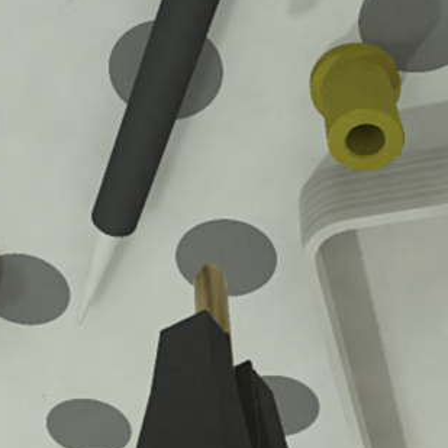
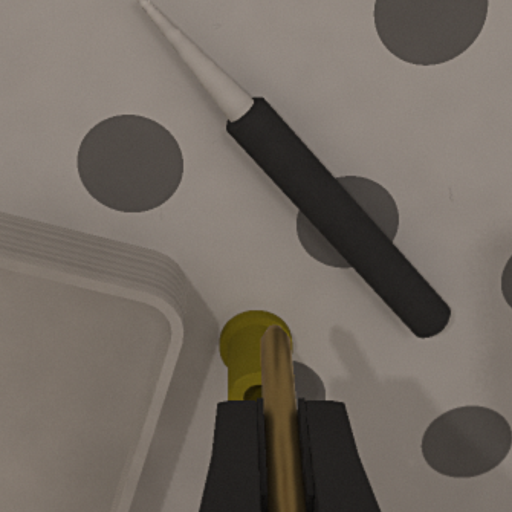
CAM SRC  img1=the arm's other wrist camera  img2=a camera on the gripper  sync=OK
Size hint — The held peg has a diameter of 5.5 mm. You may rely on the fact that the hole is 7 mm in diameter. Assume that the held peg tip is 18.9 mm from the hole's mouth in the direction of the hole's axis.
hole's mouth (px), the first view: [366, 141]
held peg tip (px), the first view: [209, 269]
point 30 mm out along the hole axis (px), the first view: [388, 255]
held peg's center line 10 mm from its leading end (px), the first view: [212, 310]
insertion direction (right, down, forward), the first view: [0.09, -0.49, 0.87]
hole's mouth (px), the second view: [259, 399]
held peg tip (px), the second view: [274, 330]
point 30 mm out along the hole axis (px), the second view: [265, 507]
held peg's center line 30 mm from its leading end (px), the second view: [283, 464]
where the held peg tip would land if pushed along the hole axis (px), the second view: [269, 276]
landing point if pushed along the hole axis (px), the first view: [214, 200]
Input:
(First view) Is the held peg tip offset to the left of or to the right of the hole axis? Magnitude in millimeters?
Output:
left, 28 mm
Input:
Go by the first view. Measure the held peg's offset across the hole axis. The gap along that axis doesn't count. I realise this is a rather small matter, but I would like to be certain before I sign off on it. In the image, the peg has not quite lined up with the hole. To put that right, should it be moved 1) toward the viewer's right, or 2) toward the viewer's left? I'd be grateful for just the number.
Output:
1
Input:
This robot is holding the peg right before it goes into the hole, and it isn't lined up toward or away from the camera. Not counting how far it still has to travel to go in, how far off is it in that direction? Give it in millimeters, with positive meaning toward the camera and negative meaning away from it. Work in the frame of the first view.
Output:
-12 mm
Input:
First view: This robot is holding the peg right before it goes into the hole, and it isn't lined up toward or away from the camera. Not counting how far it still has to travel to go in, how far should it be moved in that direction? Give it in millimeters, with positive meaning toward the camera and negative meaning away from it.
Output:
+12 mm
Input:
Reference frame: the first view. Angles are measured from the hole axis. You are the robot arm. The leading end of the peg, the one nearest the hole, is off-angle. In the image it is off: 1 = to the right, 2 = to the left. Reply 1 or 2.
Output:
2
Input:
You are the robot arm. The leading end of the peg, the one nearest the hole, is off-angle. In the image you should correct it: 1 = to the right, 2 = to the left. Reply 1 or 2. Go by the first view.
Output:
1
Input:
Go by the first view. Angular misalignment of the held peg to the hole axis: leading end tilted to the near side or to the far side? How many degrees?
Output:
far side, 2 degrees
